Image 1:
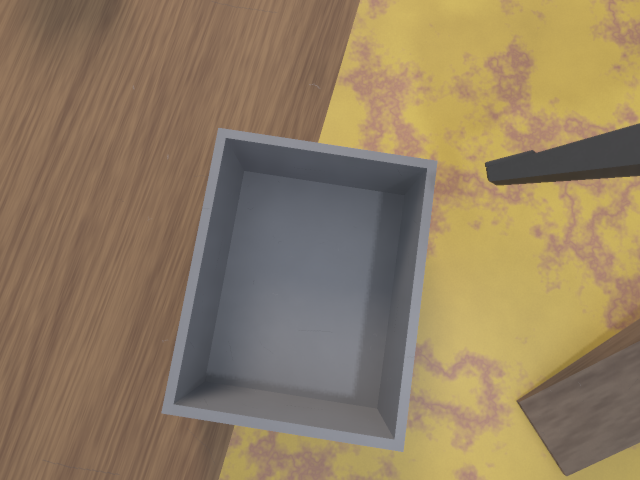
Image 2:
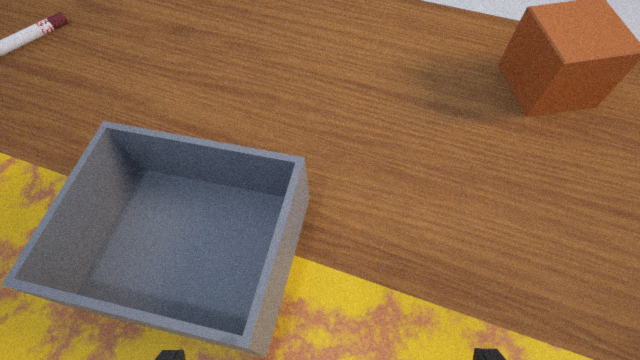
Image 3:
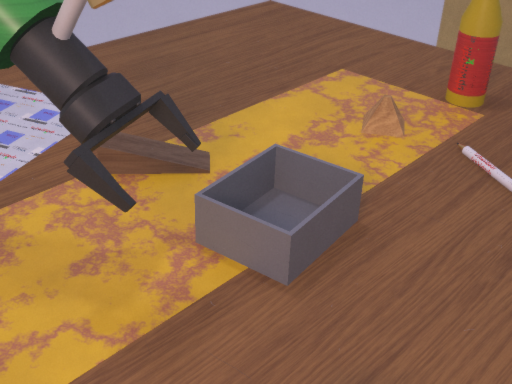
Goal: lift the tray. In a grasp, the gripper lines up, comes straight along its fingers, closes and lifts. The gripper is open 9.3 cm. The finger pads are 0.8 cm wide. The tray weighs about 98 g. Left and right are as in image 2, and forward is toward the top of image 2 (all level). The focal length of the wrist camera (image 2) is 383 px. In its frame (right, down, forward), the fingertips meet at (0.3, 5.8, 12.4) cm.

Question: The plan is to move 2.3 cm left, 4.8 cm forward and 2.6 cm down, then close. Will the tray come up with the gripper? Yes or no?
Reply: No
